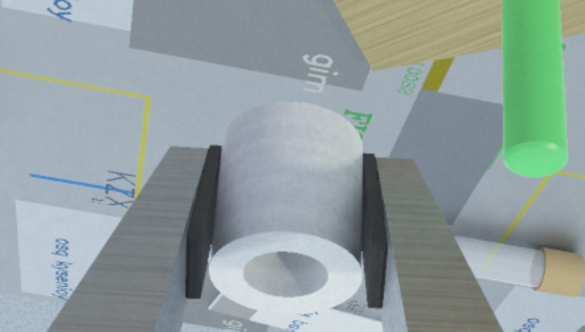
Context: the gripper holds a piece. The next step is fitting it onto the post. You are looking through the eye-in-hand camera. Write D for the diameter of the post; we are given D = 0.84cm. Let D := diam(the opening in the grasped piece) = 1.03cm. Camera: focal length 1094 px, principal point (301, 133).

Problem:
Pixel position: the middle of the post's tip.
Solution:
(535, 162)

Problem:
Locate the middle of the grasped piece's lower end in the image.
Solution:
(292, 146)

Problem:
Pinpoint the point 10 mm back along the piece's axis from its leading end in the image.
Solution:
(289, 208)

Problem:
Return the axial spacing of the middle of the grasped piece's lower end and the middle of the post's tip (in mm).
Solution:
2.2 mm

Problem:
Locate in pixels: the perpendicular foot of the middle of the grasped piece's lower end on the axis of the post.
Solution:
(535, 176)

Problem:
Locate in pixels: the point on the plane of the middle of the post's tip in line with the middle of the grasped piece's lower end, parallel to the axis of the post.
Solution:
(294, 132)

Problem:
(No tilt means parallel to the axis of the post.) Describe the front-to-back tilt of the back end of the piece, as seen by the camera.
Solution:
Leaning toward the camera

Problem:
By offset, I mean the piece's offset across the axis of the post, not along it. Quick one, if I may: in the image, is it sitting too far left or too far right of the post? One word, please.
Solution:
left

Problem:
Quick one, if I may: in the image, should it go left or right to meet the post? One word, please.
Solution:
right

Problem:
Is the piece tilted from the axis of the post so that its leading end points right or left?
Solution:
left

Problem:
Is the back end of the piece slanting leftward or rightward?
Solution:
It slants rightward.

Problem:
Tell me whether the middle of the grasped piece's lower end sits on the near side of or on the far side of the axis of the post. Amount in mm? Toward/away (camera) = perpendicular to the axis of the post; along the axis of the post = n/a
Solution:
near side, 4.6 mm

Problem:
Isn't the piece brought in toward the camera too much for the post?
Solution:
Yes
